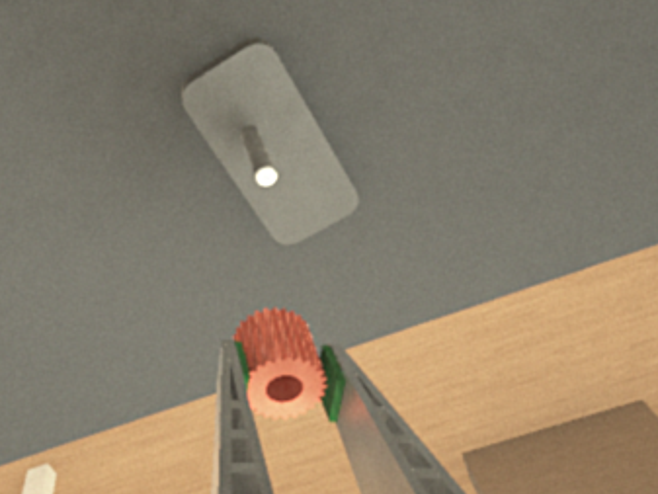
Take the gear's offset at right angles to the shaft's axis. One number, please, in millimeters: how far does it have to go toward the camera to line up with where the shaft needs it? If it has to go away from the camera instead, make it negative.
+15.6 mm
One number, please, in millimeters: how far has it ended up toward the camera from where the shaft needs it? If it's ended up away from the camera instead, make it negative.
-15.6 mm
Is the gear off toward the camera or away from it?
away
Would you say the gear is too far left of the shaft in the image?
Yes
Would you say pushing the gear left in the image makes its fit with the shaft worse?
Yes
